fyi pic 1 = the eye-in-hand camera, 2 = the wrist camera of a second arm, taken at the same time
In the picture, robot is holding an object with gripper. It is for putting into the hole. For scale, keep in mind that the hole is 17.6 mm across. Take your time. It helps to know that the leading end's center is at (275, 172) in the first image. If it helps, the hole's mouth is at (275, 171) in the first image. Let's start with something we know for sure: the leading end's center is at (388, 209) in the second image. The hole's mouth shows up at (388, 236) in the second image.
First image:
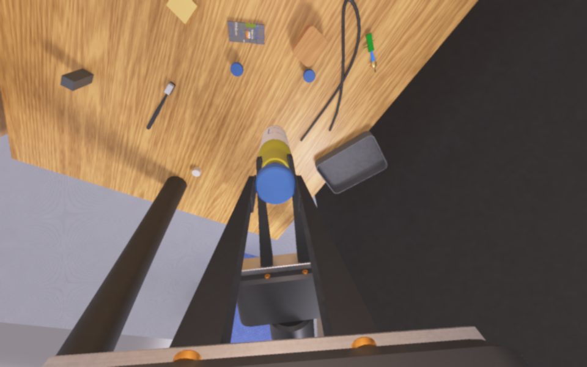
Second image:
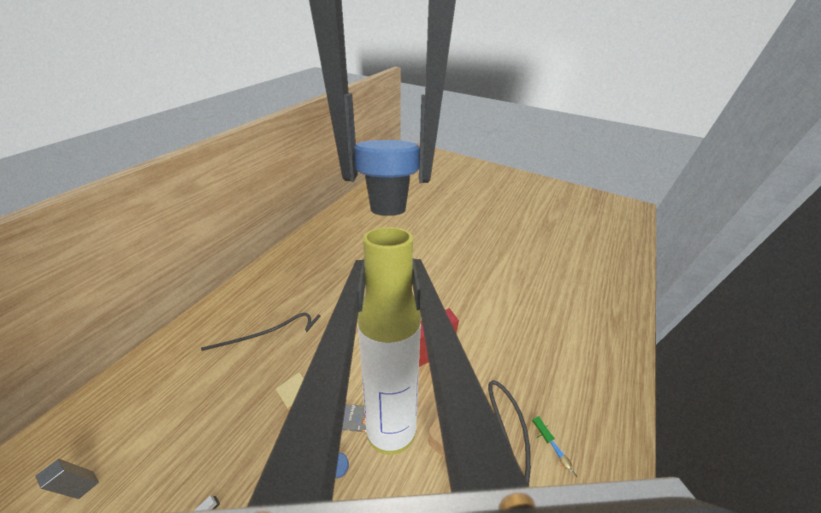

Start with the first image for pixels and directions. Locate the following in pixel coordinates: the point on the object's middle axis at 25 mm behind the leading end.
(275, 186)
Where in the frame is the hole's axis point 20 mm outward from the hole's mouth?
(275, 181)
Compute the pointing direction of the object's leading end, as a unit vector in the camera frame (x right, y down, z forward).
[-0.08, -0.39, 0.92]
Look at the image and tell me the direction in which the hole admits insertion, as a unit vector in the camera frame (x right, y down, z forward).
[-0.08, -0.39, 0.92]
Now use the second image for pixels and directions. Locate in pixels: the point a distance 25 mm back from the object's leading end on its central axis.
(387, 144)
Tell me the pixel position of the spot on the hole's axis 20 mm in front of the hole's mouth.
(387, 188)
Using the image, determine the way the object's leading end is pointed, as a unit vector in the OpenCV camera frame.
[-0.02, 0.88, 0.47]
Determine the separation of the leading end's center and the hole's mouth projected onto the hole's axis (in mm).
10.4 mm
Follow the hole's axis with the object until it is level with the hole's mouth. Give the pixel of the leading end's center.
(388, 233)
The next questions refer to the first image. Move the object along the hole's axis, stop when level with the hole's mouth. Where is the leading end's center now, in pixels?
(275, 167)
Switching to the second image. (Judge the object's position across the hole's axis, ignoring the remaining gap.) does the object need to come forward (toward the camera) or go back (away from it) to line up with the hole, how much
forward, 3.1 mm
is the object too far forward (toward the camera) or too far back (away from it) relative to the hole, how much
too far back, 3.1 mm
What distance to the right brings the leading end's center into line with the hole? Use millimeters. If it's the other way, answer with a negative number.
-0.2
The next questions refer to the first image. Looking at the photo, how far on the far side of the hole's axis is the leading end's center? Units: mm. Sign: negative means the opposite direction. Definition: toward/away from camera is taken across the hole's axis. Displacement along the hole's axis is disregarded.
-3.2
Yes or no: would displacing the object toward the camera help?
No
